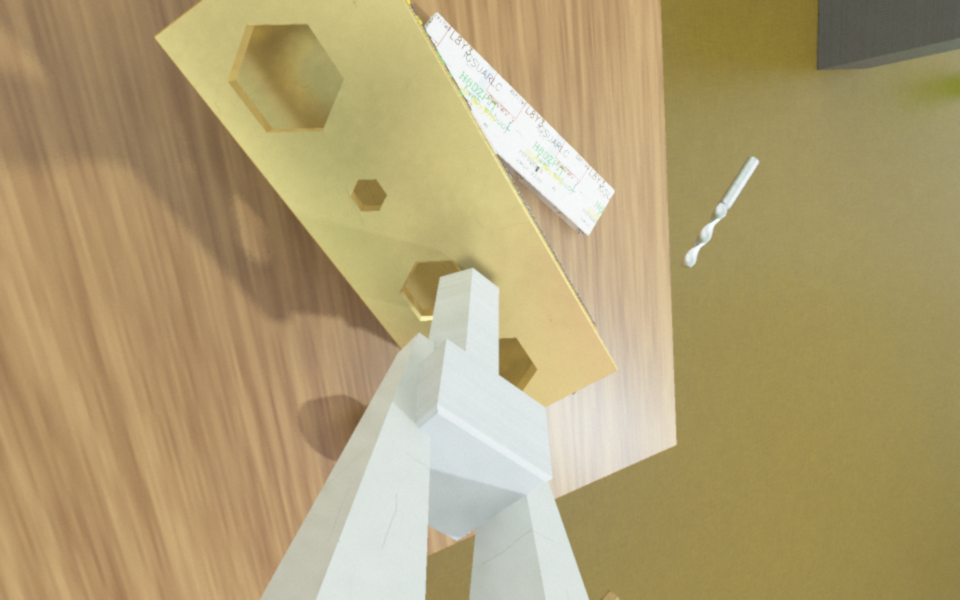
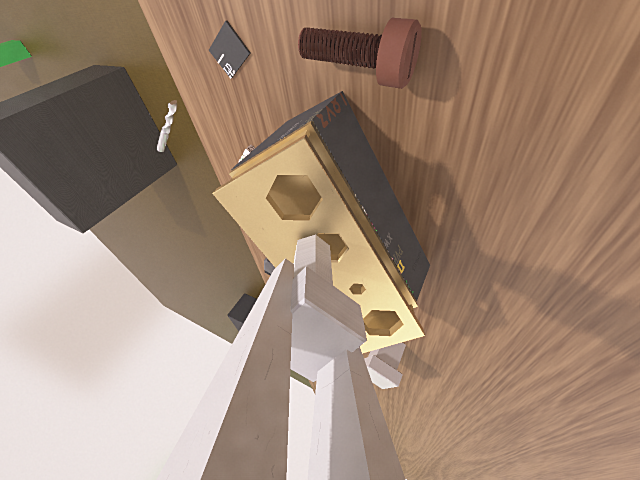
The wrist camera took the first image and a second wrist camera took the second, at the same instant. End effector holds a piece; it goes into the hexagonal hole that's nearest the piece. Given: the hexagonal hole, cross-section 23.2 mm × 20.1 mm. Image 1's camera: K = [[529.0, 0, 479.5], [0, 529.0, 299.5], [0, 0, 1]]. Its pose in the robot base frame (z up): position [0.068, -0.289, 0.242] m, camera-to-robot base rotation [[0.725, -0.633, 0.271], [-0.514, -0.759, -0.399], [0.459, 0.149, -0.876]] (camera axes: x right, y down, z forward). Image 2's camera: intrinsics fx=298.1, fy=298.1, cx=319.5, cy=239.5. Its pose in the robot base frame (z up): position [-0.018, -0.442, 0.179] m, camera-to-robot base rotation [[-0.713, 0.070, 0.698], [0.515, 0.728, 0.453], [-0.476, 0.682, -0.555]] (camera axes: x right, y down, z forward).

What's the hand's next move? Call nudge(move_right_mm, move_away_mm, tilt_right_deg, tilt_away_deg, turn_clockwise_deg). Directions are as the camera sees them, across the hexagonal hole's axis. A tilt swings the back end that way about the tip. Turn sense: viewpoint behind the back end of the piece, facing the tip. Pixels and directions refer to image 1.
nudge(-10.0, -0.4, 5, -7, 18)
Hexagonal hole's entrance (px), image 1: (436, 291)
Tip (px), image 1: (466, 296)
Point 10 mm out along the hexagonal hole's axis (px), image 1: (436, 304)
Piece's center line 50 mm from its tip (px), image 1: (456, 402)
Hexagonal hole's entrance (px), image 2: (328, 248)
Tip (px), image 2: (312, 251)
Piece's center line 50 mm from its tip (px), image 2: (310, 304)
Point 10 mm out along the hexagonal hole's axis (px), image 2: (327, 258)
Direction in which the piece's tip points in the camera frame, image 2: [-0.01, -0.46, 0.89]
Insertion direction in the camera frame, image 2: [0.08, -0.57, 0.82]
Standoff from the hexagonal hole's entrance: 4 mm
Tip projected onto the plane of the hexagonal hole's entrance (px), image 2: (312, 246)
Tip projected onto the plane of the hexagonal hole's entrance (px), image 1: (465, 291)
